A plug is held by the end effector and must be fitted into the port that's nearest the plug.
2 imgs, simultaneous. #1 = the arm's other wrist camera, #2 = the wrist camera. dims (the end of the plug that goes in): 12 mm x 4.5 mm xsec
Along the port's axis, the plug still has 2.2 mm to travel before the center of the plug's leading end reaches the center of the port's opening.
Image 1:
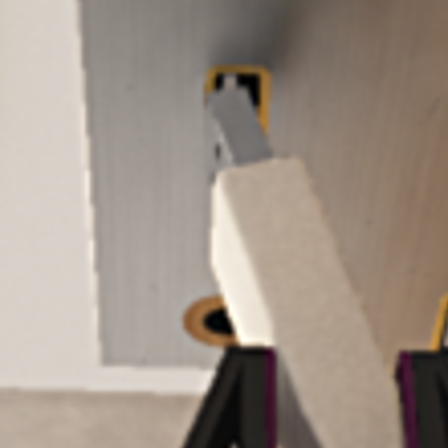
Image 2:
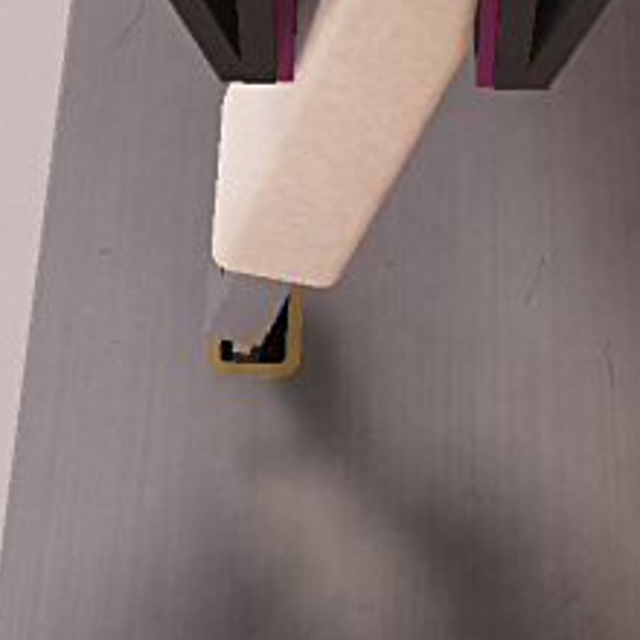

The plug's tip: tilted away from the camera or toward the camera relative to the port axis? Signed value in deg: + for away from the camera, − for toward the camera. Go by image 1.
-2.8
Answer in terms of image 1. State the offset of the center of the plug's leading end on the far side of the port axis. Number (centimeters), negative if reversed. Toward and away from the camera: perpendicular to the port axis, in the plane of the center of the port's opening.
0.0
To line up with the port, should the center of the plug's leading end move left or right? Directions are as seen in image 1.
right
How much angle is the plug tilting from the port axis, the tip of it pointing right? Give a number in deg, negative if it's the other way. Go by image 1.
-16.6
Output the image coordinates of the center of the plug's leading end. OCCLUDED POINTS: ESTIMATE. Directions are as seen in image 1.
[223, 126]
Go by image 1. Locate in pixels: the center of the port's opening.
[236, 115]
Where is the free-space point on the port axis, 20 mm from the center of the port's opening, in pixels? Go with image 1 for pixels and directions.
[234, 253]
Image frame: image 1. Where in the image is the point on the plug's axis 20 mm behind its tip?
[276, 267]
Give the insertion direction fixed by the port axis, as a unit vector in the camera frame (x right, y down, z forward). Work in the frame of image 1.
[0.03, -0.77, 0.64]
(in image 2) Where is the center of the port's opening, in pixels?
[256, 294]
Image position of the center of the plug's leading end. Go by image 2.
[237, 274]
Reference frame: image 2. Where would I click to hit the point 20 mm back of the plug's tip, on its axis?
[308, 129]
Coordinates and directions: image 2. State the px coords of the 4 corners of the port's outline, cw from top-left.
[228, 227], [292, 229], [285, 364], [219, 362]
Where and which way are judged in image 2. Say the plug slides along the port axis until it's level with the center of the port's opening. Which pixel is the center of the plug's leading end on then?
[238, 290]
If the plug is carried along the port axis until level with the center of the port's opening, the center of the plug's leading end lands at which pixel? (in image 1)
[223, 113]
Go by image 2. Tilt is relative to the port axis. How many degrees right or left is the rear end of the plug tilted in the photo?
16.3° right.
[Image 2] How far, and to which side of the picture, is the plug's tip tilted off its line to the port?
16.3° to the left
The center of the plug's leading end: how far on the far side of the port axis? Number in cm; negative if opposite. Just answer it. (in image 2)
0.0
